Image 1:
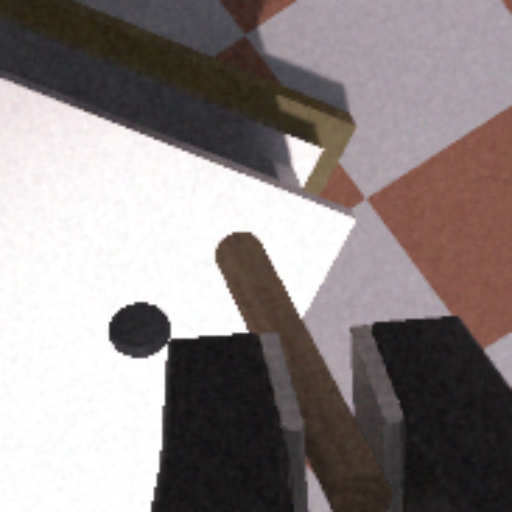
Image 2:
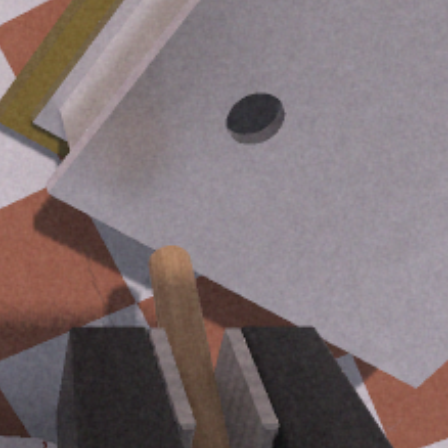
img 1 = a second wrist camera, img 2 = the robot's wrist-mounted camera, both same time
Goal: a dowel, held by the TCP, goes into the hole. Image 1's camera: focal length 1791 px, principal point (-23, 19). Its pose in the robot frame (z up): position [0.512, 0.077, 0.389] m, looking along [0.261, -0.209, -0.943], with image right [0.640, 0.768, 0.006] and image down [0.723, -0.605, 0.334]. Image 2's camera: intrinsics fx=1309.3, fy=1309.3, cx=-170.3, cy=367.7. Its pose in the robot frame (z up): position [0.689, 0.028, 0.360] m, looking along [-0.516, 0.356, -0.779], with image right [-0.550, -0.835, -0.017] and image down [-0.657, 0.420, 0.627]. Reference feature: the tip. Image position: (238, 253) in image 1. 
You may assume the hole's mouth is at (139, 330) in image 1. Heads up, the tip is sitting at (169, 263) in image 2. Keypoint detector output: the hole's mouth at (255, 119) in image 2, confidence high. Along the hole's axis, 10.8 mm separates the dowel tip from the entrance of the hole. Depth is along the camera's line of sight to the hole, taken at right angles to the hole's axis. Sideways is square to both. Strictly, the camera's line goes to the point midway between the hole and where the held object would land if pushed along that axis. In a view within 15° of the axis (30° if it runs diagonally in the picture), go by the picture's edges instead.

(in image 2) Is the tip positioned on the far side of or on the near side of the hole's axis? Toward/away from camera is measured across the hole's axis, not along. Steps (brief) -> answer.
Image 2: tip at (169, 263), hole at (255, 119)
Image 1: tip at (238, 253), hole at (139, 330)
Let g be the gap along the axis, d the offset away from image 2's camera, and s the offset to the right in image 2
s ≈ -15.4 mm
In image 2 it looks 10.9 mm out along the axis: 0.53 g + 0.84 d + 0.07 s = 10.9
In image 1 it looks -5.8 mm out along the axis: 0.5 g - 0.8 d + 0.35 s = -5.8
Solving: g = 10.9 mm, d = 7.4 mm
So: Far side
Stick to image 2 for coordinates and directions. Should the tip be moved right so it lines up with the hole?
Yes
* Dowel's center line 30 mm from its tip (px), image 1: (325, 427)
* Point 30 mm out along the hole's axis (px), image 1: (169, 491)
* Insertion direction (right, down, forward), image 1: [-0.01, -0.33, 0.94]
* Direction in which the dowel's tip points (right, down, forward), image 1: [-0.11, -0.37, 0.92]
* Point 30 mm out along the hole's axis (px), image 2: (324, 258)
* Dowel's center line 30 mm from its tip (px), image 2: (197, 414)
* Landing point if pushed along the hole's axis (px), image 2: (153, 215)
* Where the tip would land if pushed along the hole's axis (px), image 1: (224, 206)
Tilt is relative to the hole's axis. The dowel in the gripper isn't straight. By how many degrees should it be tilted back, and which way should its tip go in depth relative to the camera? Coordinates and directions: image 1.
4°, tip away from the camera
